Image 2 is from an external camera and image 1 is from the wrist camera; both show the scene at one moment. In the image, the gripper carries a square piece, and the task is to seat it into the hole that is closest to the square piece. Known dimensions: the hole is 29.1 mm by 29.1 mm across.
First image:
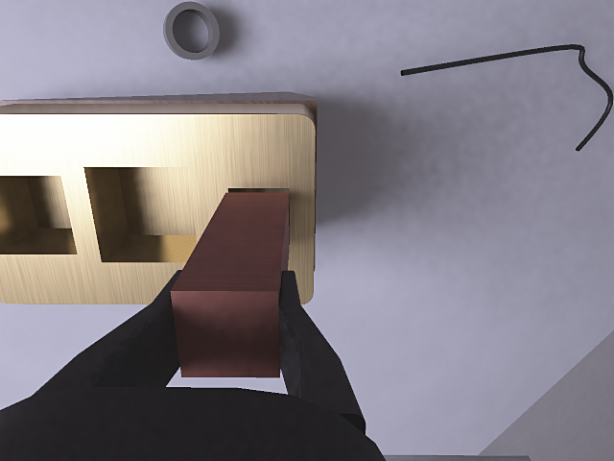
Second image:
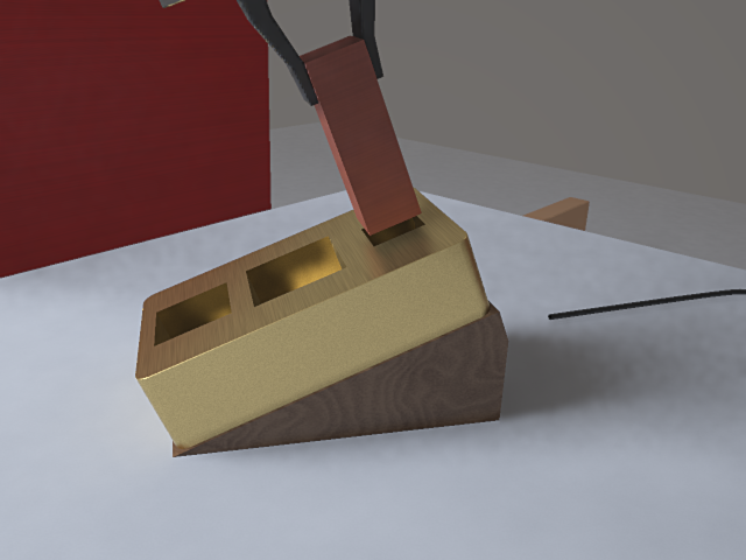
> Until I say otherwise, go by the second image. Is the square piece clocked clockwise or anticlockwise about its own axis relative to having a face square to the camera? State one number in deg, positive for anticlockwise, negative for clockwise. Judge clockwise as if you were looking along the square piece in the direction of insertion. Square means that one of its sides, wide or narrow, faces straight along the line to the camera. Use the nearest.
8.6
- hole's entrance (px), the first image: [259, 217]
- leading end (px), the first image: [258, 221]
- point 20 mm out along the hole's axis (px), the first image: [255, 232]
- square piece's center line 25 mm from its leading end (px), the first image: [252, 243]
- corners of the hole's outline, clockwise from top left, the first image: [227, 188], [289, 188], [289, 244], [231, 244]
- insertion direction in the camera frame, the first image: [0.01, -0.37, 0.93]
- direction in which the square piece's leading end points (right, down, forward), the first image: [0.01, -0.37, 0.93]
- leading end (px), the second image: [388, 216]
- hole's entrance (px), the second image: [392, 226]
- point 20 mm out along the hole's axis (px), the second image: [380, 193]
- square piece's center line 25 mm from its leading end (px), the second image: [373, 173]
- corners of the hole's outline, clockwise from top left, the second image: [360, 229], [409, 208], [425, 224], [373, 246]
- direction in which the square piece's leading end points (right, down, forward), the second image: [0.32, 0.84, 0.44]
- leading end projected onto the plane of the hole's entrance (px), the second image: [392, 226]
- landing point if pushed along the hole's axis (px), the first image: [259, 217]
